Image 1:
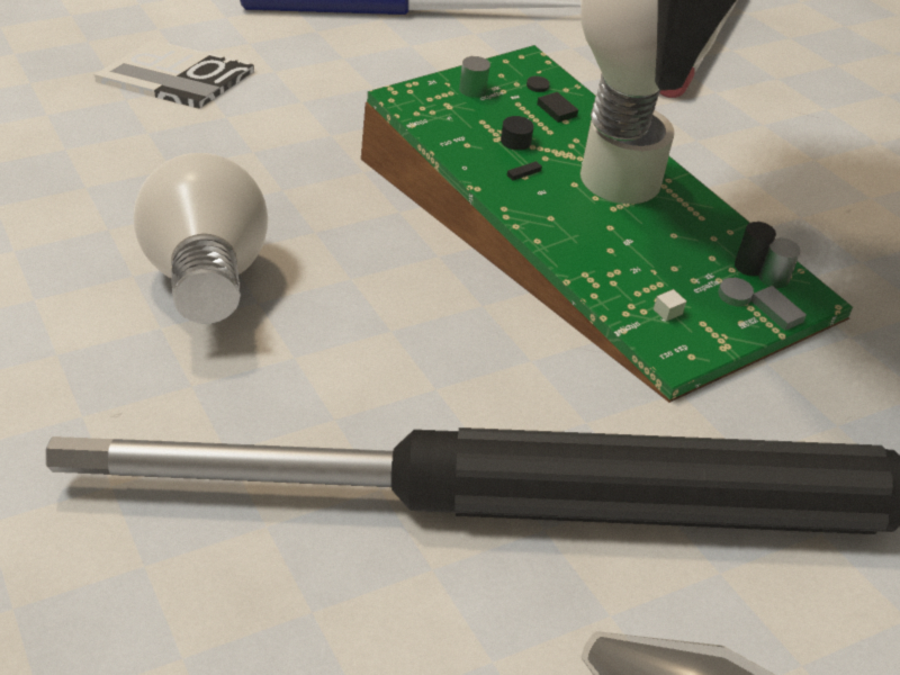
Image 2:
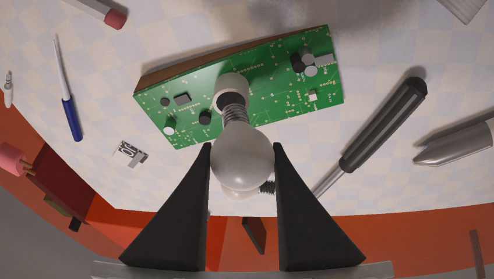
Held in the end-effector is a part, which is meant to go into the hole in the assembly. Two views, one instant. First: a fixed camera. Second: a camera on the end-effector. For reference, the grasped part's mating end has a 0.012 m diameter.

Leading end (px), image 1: (619, 121)
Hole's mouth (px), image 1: (633, 126)
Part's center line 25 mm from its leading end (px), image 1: (648, 19)
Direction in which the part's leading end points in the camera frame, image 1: [-0.11, 0.62, 0.78]
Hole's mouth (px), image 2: (230, 103)
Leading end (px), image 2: (234, 112)
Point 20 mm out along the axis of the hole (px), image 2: (229, 134)
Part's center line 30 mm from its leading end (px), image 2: (243, 164)
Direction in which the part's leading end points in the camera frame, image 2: [-0.14, -0.75, 0.65]
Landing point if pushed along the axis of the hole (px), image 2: (234, 109)
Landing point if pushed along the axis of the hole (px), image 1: (617, 131)
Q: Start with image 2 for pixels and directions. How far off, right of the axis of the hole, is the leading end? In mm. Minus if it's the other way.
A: 2
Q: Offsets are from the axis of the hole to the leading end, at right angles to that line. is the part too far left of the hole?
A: no
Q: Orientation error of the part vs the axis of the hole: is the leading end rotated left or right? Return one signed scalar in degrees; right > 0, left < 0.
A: -8
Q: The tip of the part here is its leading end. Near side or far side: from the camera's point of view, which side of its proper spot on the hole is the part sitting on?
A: Far side
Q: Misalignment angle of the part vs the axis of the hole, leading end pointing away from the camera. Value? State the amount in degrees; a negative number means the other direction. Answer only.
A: -1
